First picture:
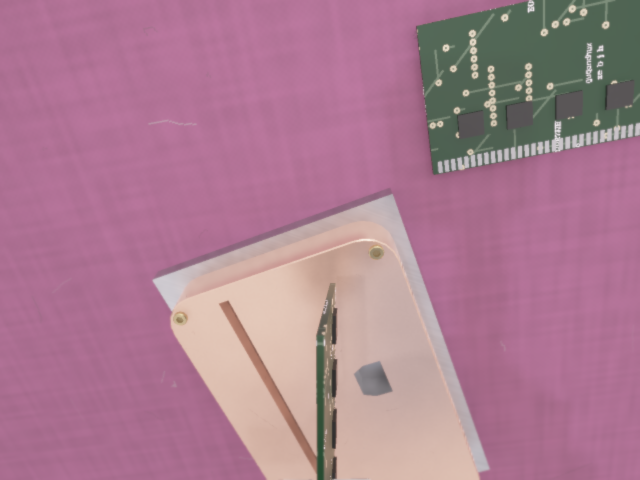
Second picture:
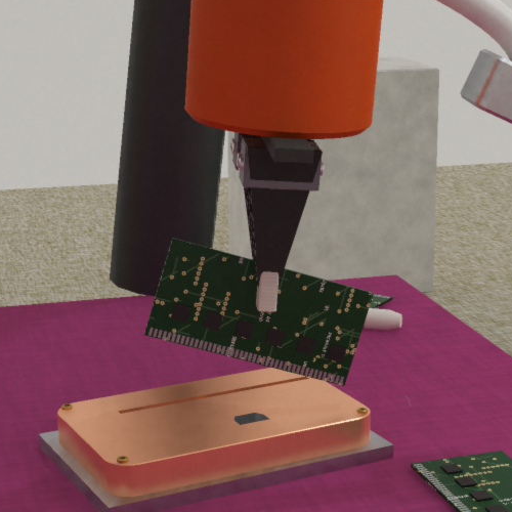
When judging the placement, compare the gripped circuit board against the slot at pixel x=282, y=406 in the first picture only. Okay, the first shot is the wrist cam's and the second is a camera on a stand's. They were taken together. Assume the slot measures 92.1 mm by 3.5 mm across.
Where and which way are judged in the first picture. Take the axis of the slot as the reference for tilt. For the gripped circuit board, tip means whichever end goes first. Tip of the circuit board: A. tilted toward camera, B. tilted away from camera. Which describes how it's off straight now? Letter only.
B
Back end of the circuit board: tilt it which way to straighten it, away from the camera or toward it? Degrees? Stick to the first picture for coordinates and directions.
Away from the camera, 17°
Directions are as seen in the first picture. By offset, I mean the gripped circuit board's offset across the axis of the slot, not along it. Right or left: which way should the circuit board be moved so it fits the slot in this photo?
left
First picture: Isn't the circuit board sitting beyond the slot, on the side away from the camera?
No
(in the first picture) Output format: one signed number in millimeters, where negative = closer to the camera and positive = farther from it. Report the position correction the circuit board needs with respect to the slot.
12.6
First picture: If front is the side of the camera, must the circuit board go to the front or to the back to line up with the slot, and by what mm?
To the back, 12.6 mm.
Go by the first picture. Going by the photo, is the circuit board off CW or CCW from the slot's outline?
It's off 21° CW.
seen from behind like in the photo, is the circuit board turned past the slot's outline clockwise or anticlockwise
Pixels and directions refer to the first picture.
clockwise
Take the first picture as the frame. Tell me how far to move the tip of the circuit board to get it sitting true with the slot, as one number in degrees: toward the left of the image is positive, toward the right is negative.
5°
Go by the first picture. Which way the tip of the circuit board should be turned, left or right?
It should be turned to the left.
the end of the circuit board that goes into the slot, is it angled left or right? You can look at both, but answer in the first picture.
right
